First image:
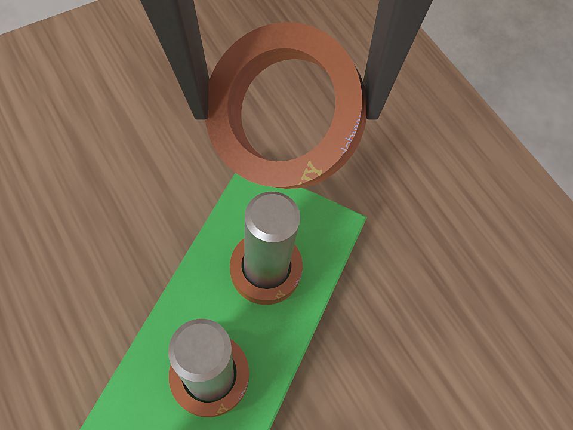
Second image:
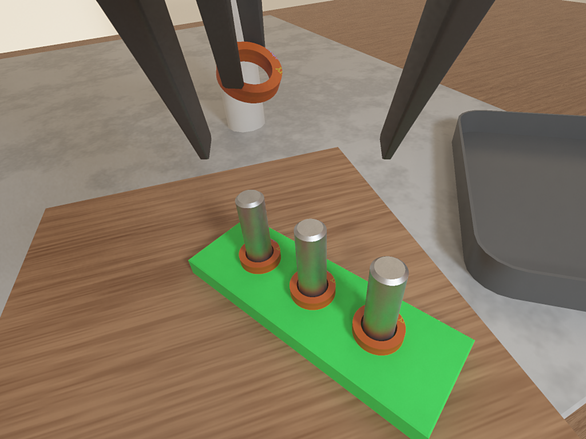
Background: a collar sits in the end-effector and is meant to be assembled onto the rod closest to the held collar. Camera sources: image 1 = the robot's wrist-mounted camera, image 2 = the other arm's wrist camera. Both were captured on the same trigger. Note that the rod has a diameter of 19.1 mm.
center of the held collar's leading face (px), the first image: (290, 112)
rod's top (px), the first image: (272, 213)
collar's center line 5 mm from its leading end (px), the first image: (283, 107)
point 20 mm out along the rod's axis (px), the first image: (276, 186)
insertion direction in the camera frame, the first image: [-0.07, 0.41, 0.91]
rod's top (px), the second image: (249, 196)
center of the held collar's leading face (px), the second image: (248, 78)
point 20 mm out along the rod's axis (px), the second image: (244, 170)
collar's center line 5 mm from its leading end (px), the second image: (249, 70)
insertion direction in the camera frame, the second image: [0.06, 0.75, 0.66]
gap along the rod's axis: 75.4 mm
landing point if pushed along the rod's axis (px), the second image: (266, 198)
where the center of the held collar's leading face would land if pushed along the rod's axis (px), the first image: (272, 246)
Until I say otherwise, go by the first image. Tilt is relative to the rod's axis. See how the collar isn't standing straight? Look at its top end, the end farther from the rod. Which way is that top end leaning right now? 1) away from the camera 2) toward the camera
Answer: 2
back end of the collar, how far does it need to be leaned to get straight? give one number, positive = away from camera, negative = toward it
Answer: +27°
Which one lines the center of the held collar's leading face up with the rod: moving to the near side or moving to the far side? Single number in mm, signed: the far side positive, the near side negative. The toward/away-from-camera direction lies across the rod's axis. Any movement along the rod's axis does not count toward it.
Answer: 11.6
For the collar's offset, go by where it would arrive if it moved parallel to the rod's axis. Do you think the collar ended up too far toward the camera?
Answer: Yes
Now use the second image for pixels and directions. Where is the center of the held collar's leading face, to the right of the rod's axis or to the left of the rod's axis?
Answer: right
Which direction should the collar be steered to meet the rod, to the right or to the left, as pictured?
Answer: It should be steered to the left.
